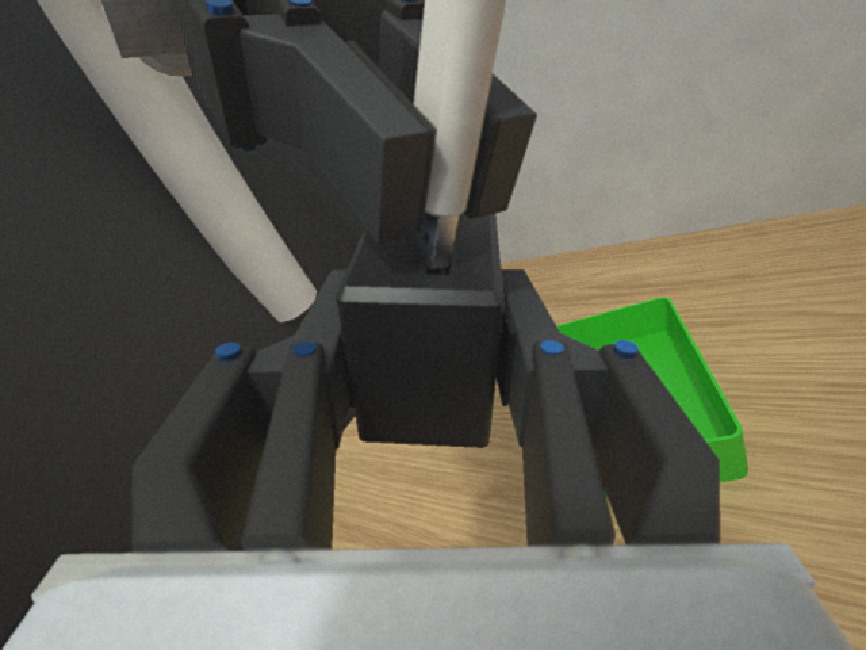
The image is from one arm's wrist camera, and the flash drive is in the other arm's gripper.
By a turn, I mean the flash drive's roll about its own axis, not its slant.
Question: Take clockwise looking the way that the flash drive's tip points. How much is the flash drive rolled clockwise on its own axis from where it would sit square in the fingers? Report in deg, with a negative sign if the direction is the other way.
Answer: 0
